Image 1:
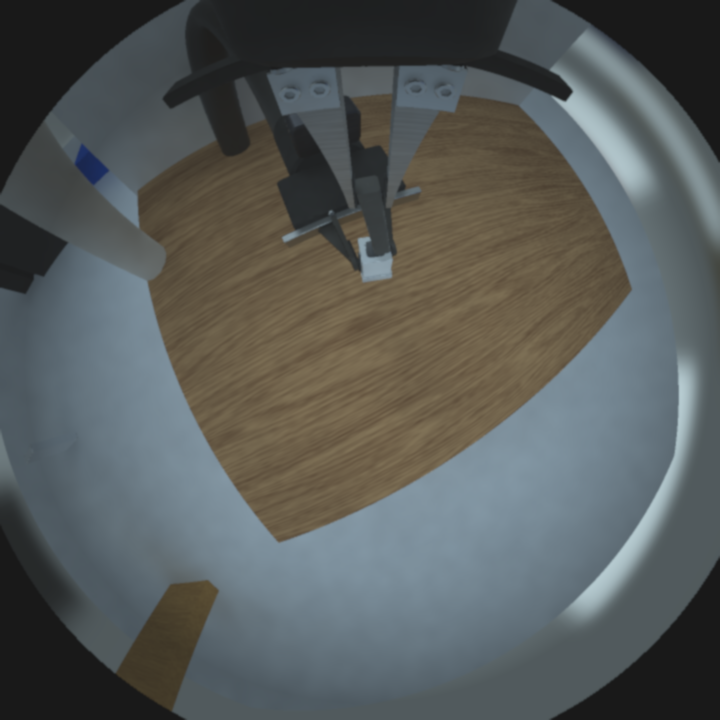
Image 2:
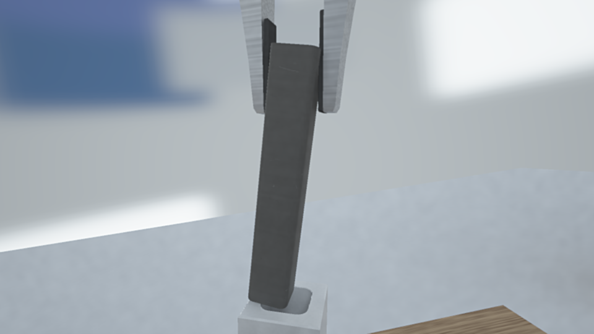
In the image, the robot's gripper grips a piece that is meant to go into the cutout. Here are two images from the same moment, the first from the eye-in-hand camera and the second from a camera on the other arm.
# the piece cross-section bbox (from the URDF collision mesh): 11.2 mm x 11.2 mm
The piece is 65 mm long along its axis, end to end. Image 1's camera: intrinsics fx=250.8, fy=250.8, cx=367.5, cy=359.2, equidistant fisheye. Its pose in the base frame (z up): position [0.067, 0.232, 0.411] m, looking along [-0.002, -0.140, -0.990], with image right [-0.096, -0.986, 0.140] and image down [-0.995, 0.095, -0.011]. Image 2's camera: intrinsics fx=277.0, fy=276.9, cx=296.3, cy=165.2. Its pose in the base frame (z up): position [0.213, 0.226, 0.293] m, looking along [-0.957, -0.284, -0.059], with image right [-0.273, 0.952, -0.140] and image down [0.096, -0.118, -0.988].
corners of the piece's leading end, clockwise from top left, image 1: (372, 241), (388, 239), (390, 252), (374, 255)
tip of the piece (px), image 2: (271, 292)
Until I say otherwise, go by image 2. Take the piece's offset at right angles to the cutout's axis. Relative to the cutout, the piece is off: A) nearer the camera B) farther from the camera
B
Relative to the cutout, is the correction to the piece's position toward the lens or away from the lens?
Toward the lens
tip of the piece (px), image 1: (381, 247)
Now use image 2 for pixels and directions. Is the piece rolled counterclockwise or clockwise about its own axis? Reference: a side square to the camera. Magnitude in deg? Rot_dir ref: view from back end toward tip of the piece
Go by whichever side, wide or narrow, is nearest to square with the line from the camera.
clockwise, 14 deg
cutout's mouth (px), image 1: (374, 248)
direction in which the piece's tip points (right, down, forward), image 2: [-0.11, 0.97, 0.20]
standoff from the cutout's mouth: 1.1 mm
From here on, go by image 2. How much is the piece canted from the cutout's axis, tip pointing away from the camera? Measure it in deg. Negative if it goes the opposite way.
6
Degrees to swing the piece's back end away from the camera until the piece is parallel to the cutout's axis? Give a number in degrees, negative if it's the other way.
6
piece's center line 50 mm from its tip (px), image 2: (291, 114)
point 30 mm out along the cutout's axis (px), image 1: (375, 227)
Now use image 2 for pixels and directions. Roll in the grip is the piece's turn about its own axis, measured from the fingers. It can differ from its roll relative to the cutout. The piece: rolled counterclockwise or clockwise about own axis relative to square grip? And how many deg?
counterclockwise, 7 deg
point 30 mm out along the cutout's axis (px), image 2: (288, 193)
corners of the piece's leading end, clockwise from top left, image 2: (260, 276), (295, 285), (285, 310), (245, 299)
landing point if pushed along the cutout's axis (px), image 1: (381, 247)
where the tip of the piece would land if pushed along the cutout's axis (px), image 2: (271, 296)
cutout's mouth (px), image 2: (287, 298)
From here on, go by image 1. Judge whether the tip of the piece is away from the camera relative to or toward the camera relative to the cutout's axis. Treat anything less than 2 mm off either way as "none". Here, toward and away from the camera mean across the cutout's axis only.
none
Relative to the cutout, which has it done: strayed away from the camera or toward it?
away
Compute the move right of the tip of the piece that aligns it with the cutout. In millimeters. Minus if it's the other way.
-4.5
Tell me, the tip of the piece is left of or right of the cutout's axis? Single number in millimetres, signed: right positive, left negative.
4.5
